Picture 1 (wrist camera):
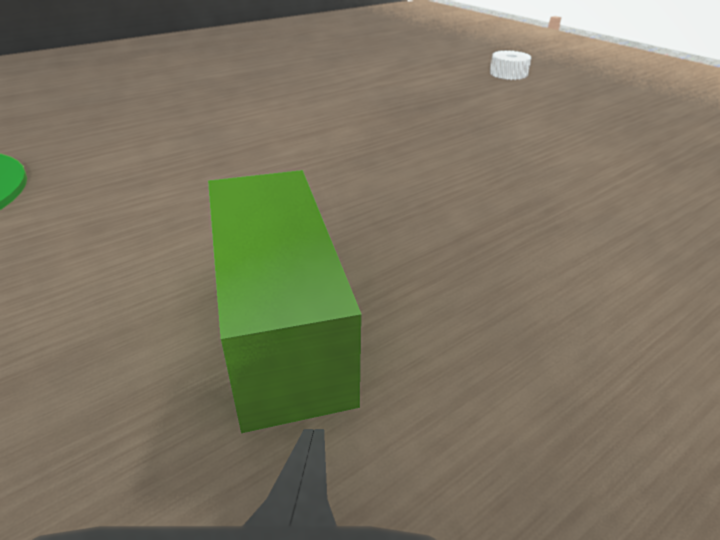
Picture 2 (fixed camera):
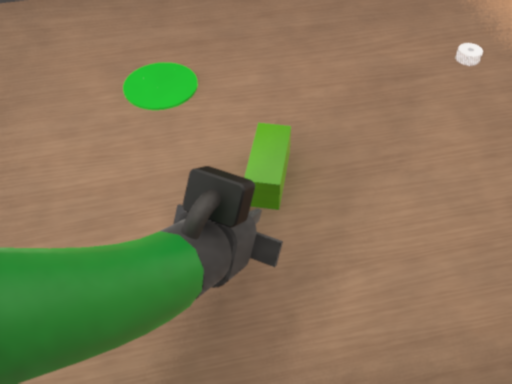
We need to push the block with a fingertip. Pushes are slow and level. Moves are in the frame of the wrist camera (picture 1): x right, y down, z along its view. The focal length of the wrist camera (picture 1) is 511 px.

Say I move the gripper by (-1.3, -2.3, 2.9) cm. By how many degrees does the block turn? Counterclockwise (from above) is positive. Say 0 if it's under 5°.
0
